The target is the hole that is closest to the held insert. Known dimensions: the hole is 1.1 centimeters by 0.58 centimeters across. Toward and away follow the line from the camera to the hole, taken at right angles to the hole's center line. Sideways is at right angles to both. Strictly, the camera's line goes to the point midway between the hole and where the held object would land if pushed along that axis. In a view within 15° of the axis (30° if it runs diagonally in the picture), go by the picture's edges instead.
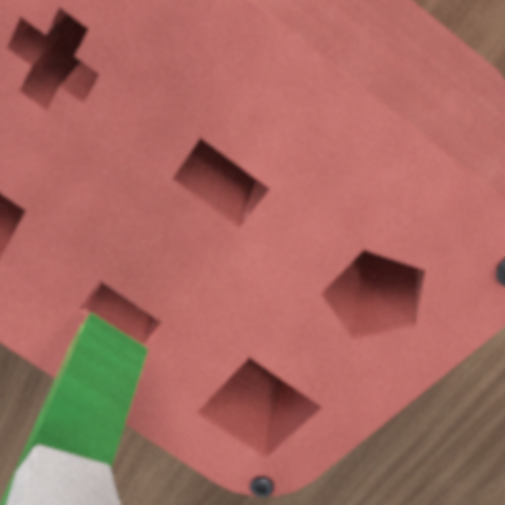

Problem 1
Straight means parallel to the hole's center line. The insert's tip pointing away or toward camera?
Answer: away
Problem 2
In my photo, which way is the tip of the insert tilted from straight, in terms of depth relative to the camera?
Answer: Away from the camera
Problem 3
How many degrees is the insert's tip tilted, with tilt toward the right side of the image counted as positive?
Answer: -3°
